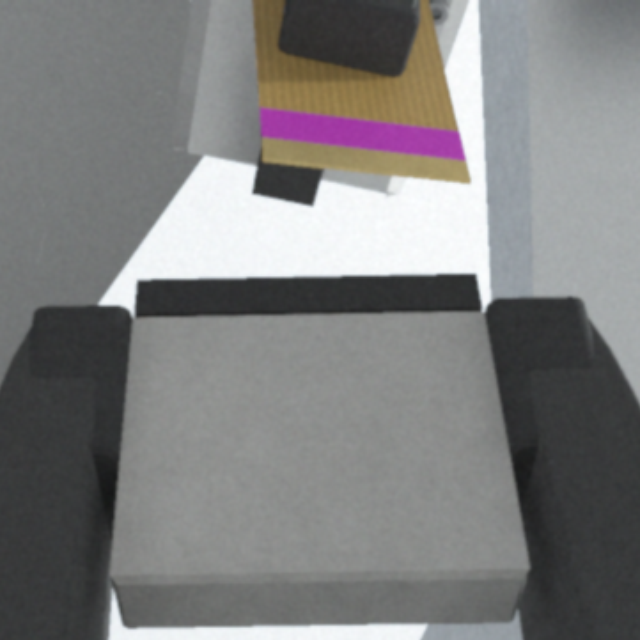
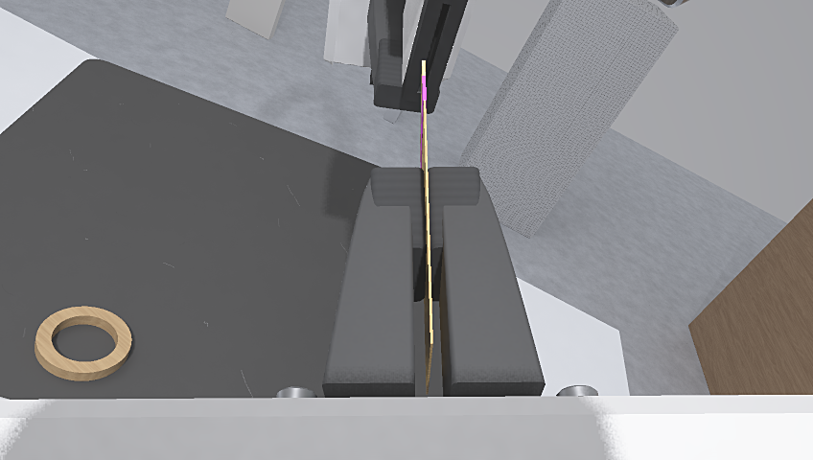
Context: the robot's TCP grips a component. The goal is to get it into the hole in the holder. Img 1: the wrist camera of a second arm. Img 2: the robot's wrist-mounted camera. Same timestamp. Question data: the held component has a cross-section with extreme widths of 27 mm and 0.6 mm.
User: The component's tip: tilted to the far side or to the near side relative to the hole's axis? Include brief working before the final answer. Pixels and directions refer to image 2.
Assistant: If it were straight, the component would be seen about 46° from end-on
It's seen about 49° from end-on
Its rear end leans 49 - 46 = 3° to the far side, so its tip points to the near side
So: Near side
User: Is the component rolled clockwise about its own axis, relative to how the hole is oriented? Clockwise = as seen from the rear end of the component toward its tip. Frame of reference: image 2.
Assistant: No
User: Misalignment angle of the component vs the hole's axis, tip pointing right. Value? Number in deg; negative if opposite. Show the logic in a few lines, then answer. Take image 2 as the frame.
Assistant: Tip at [422, 108]
50 mm back along its center line: [428, 334]
If it were straight, that would be at [424, 330]
The difference has a component of 3.2 px right
At about 6.0 px/mm, that's 3.2 / 6.0 = 0.5 mm
Its rear end leans asin(0.5 / 50) = 1° that way, so its tip points left
So: -1
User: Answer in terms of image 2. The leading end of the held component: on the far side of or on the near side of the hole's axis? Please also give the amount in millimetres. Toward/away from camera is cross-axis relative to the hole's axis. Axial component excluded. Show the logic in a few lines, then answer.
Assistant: Image 2: tip at [422, 108], hole at [432, 52]
Image 1: tip at [368, 171], hole at [306, 306]
Let g be the gap along the axis, d the offset away from image 2's camera, and s the offset to the right in image 2
s ≈ -2.6 mm
In image 2 it looks 11.2 mm out along the axis: 0.66 g + 0.75 d + 0.01 s = 11.2
In image 1 it looks 8.6 mm across the axis (right is positive): -0.96 d + 0.27 s = 8.6
Solving: g = 28.0 mm, d = -9.7 mm
So: 9.7 mm to the near side
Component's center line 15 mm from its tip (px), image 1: [357, 97]
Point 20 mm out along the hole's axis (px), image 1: [300, 184]
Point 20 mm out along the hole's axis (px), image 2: [434, 111]
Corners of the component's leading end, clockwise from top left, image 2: [421, 62], [425, 62], [422, 146], [419, 146]
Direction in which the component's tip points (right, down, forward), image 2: [0.00, -0.86, 0.51]
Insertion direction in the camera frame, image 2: [0.01, -0.84, 0.54]
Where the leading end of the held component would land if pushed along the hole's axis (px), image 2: [421, 20]
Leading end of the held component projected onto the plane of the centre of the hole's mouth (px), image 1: [385, 335]
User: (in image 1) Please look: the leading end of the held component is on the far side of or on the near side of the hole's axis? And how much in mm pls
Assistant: 5.6 mm to the far side
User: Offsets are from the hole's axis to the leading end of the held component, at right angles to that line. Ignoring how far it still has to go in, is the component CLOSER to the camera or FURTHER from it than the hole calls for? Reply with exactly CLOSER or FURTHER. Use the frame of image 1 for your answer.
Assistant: FURTHER
